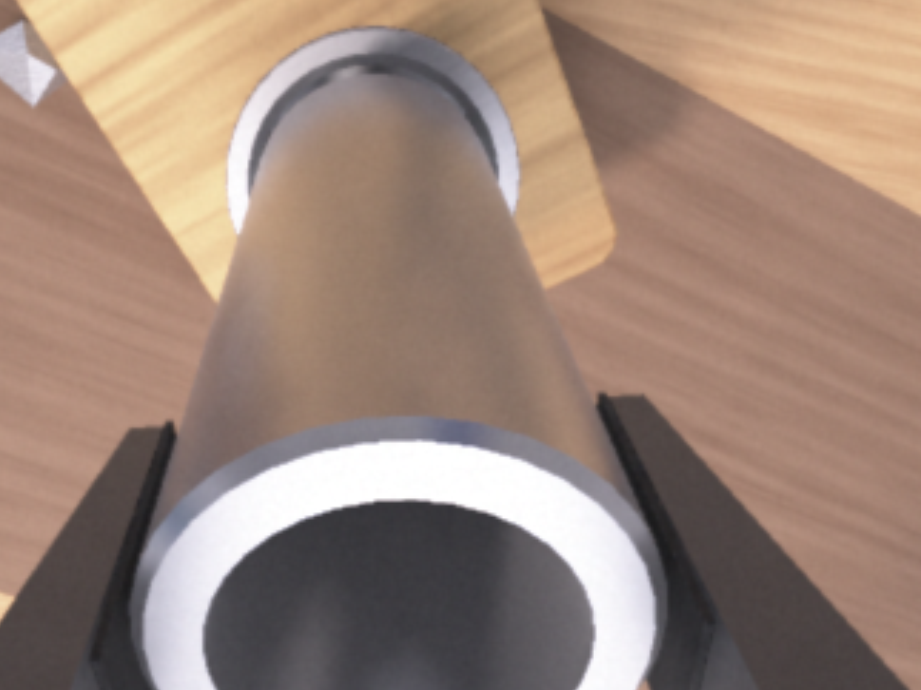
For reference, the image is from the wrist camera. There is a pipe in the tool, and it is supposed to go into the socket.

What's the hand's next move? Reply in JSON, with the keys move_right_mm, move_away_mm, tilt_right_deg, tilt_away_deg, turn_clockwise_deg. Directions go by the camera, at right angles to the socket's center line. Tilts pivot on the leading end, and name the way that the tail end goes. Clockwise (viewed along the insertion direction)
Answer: {"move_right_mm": 0.0, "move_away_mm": 0.1, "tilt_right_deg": 0, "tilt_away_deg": 0, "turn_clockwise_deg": 0}
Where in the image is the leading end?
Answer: (373, 201)
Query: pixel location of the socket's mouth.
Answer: (373, 192)
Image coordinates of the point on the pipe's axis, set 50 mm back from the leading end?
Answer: (381, 334)
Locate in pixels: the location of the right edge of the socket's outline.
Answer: (487, 182)
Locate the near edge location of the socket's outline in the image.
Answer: (364, 67)
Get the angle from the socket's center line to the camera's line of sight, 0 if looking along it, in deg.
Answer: 17.1 degrees
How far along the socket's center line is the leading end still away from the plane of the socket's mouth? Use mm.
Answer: 6 mm
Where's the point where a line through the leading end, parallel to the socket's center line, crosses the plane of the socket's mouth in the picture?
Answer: (373, 191)
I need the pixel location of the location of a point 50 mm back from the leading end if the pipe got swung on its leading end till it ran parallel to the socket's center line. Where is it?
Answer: (383, 332)
